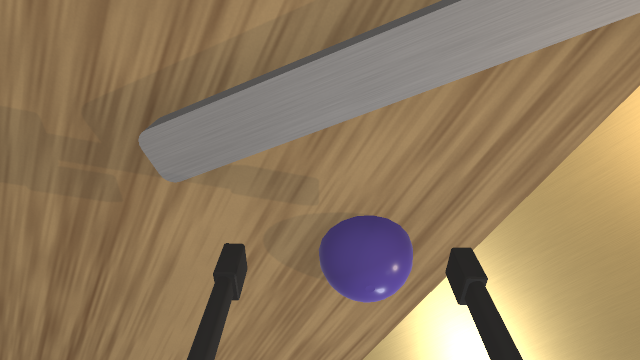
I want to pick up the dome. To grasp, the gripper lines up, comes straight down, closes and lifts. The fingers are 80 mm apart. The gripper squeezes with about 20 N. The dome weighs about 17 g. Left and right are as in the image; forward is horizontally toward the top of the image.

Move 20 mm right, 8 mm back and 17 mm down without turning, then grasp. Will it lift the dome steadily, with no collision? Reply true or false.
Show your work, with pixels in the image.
Open fingertips: [300, 243] and [478, 246]
Their height above the table: 14 mm
Way in: clear.
The fingers overlap it by 6 mm from their tips.
They meet a corner or a slope.
That's too steep for friction to hold.
Answer: false
